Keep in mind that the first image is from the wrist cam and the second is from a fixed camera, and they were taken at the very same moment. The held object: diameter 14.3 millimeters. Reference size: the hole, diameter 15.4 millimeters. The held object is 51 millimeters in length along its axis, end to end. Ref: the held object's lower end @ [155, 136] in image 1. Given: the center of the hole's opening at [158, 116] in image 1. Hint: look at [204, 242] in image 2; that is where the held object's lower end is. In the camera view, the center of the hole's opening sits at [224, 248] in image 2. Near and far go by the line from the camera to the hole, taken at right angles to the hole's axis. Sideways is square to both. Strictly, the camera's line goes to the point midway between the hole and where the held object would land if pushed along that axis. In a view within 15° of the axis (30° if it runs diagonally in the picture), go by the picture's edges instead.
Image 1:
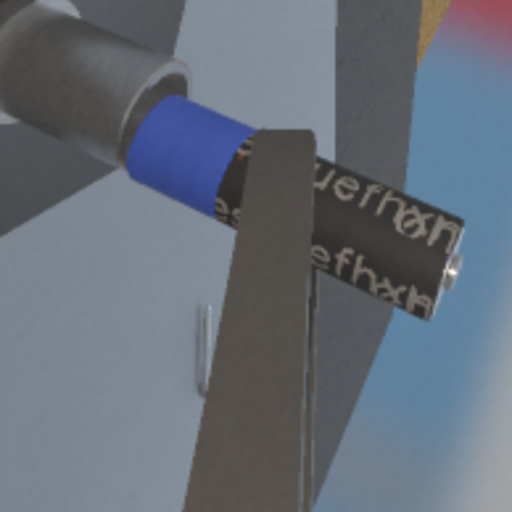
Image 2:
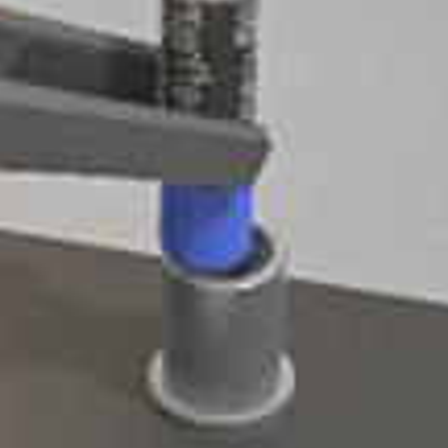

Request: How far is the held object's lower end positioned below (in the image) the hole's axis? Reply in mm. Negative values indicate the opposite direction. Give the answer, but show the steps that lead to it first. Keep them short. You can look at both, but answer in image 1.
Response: Tip at [155, 136], hole at [158, 116]
Gap along the axis ≈ 2.0 mm
Pushed straight in, it lands at [145, 132]
Its miss has a component of 19.2 px toward the bottom of the picture
Scale that way ≈ 6.62 px/mm
Offset = 19.2 / 6.62 = 2.9 mm
=> 2.9

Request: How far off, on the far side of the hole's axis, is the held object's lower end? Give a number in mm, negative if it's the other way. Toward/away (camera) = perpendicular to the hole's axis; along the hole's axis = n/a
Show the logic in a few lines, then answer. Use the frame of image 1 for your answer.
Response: Image 1: tip at [155, 136], hole at [158, 116]
Image 2: tip at [204, 242], hole at [224, 248]
Let g be the gap along the axis, d the offset away from image 1's camera, and s the offset downward in image 1
s ≈ 2.9 mm
In image 1 it looks 1.1 mm out along the axis: 0.89 g + 0.45 d - 0.01 s = 1.1
In image 2 it looks 0.9 mm out along the axis: 0.78 g - 0.44 d - 0.45 s = 0.9
Solving: g = 2.0 mm, d = -1.5 mm
=> -1.5

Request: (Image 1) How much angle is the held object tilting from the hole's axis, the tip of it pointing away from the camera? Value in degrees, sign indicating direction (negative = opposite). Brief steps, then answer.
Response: If it were straight, the held object would be seen about 64° from end-on
It's seen about 64° from end-on
Its rear end leans 64 - 64 = 0°
=> 0
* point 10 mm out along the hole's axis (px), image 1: [210, 140]
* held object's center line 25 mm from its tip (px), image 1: [293, 199]
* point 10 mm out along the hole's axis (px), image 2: [225, 198]
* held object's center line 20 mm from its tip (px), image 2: [206, 139]
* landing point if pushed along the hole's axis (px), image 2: [204, 252]

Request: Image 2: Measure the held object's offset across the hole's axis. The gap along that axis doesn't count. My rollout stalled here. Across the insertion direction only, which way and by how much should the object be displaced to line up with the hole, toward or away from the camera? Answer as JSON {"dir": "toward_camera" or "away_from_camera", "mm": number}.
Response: {"dir": "away_from_camera", "mm": 1.0}

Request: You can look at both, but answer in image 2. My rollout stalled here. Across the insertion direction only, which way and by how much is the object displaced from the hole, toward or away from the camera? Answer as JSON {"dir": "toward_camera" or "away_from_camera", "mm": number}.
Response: {"dir": "toward_camera", "mm": 1.0}
